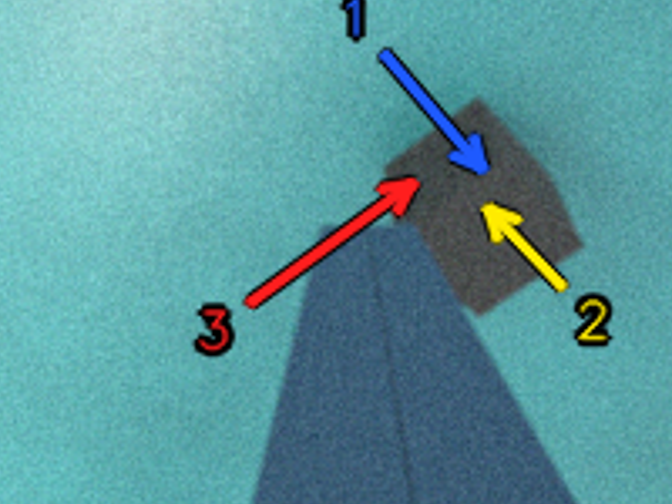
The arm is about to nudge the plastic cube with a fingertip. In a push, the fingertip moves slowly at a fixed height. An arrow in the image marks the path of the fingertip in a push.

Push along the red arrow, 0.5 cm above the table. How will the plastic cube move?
It slides, and turns clockwise by about 35° (seen from above).
